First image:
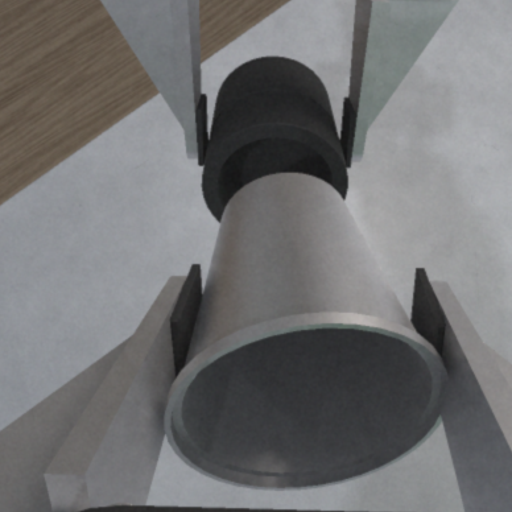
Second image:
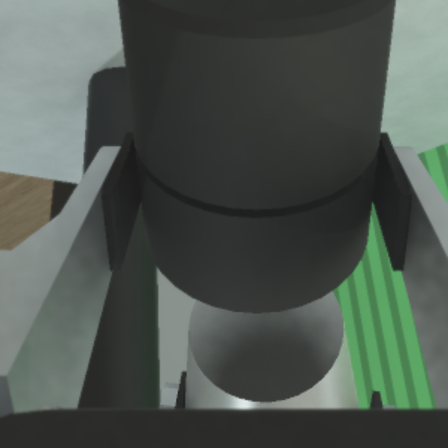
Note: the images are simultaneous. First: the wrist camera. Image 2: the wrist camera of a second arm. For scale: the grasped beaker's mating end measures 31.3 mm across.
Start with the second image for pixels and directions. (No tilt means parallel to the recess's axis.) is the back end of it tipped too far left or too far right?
right
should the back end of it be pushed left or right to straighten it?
left
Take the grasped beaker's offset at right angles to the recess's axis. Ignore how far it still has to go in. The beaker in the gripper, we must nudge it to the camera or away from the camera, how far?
Away from the camera, 5 mm.
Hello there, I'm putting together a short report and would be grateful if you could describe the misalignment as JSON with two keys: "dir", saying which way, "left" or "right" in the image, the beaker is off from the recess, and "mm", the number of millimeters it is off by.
{"dir": "right", "mm": 2}
